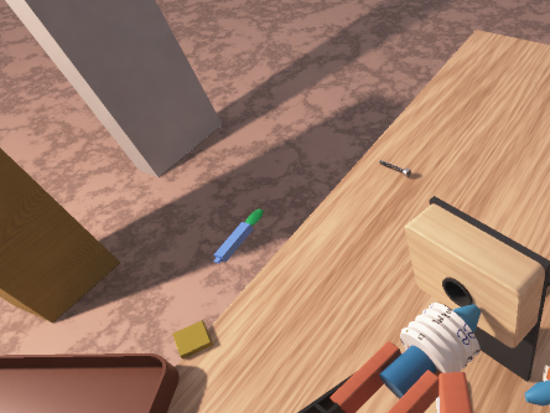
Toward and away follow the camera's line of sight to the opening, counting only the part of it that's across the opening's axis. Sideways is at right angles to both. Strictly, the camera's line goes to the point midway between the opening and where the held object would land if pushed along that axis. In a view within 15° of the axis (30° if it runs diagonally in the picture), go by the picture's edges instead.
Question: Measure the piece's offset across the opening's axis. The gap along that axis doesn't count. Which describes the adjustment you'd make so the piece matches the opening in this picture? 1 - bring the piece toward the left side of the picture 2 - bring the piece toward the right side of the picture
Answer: 1
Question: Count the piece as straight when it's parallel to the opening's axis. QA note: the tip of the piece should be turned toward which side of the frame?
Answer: Left
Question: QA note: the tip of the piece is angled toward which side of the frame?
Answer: Right
